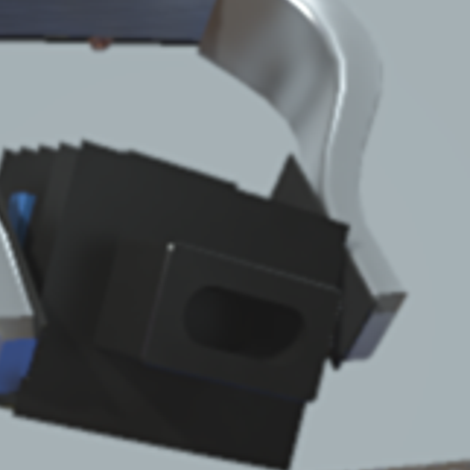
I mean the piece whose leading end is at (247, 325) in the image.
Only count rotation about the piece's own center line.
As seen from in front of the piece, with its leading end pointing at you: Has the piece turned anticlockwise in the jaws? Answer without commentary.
No
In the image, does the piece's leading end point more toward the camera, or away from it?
Toward
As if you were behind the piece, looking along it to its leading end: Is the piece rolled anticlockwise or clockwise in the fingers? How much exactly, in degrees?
Anticlockwise, 17°
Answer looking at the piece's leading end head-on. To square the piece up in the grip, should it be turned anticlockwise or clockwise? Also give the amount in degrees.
Anticlockwise, 17°
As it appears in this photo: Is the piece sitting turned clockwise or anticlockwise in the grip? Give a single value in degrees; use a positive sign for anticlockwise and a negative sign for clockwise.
-17
